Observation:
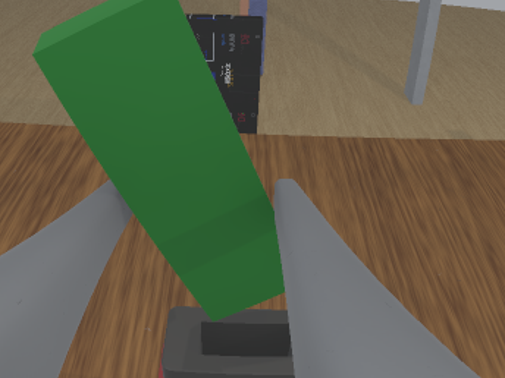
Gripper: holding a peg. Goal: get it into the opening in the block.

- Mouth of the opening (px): (247, 339)
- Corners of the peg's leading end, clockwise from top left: (205, 290), (293, 252), (307, 282), (213, 322)
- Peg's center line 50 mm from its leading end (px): (201, 197)
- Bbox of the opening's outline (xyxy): [198, 321, 297, 356]
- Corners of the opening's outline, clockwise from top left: (201, 321), (294, 324), (297, 356), (198, 354)
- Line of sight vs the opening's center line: 36°
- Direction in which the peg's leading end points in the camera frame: [0.35, 0.80, 0.49]
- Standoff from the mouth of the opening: 23 mm
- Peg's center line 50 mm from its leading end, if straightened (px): (263, 180)
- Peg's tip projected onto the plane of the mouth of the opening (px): (250, 324)
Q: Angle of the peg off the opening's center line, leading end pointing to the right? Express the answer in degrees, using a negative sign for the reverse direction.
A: 22
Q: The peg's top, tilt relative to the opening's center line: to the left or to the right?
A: Left
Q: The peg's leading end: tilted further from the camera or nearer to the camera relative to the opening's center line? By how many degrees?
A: Further, 7°
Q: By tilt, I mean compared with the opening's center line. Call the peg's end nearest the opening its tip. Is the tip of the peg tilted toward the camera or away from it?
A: away
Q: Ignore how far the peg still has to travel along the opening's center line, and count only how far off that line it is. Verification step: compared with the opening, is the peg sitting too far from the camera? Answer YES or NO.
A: YES
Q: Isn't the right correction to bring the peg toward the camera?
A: Yes
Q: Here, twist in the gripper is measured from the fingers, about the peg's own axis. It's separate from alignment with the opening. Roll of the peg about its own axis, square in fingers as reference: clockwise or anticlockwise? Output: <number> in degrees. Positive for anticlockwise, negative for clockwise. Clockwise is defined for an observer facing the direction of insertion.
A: 14
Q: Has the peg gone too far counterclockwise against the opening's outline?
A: Yes
